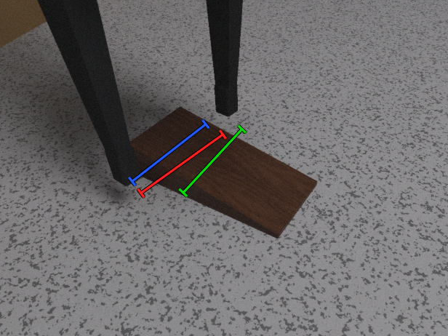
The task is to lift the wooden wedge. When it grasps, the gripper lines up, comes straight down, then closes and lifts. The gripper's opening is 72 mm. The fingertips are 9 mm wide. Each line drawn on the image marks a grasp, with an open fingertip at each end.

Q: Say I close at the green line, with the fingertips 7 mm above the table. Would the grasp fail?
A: No.
